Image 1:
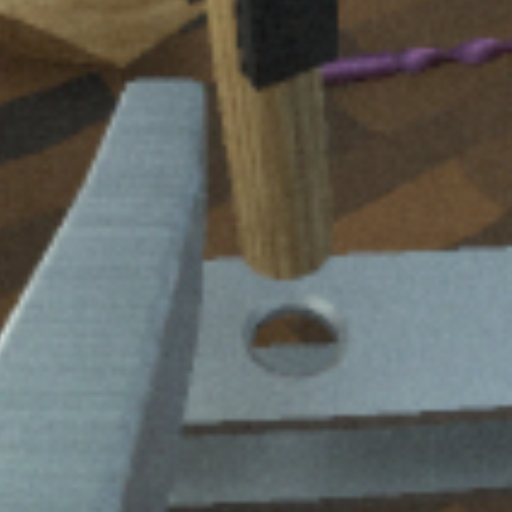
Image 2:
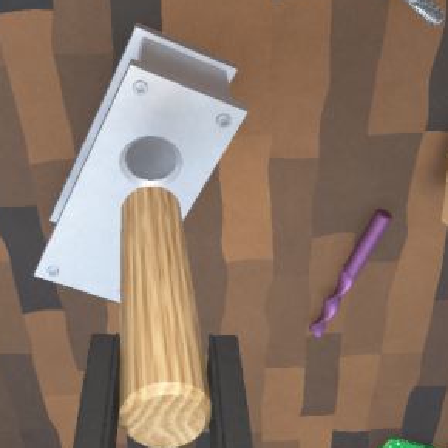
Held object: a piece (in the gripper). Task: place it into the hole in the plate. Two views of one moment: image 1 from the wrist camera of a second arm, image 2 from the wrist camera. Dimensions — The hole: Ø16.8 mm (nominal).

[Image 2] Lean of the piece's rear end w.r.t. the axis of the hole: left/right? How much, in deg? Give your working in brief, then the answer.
Tip at [150, 208]
50 mm back along its center line: [161, 353]
If it were straight, that would be at [142, 369]
The difference has a component of 17.6 px right
At about 5.01 px/mm, that's 17.6 / 5.01 = 3.5 mm
Its rear end leans asin(3.5 / 50) = 4° that way, so its tip points left
Answer: 4° right

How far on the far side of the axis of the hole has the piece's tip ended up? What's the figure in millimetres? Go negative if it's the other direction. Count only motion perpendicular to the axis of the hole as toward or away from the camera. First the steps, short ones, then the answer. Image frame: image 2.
Image 2: tip at [150, 208], hole at [150, 162]
Image 1: tip at [287, 250], hole at [295, 334]
Let g be the gap along the axis, d the offset away from image 2's camera, and s the offset to the right in image 2
s ≈ 0.6 mm
In image 2 it looks 12.6 mm out along the axis: 0.57 g + 0.82 d = 12.6
In image 1 it looks -2.6 mm across the axis (right is positive): 0.87 d - 0.49 s = -2.6
Solving: g = 25.9 mm, d = -2.7 mm
Answer: -2.7

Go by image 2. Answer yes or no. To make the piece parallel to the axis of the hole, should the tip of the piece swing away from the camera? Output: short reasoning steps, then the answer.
If it were straight, the piece would be seen about 40° from end-on
It's seen about 34° from end-on
Its rear end leans 40 - 34 = 6° towards the camera, so its tip points away from the camera
Answer: No
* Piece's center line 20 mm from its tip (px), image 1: [279, 171]
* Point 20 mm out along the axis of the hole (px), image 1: [301, 268]
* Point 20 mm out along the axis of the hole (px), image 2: [148, 202]
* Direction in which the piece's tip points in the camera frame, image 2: [-0.07, -0.40, 0.91]
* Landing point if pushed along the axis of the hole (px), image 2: [153, 156]
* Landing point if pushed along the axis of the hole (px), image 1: [281, 336]

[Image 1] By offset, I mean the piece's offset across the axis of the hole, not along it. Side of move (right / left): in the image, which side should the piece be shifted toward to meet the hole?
Right

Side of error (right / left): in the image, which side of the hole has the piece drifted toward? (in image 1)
Left
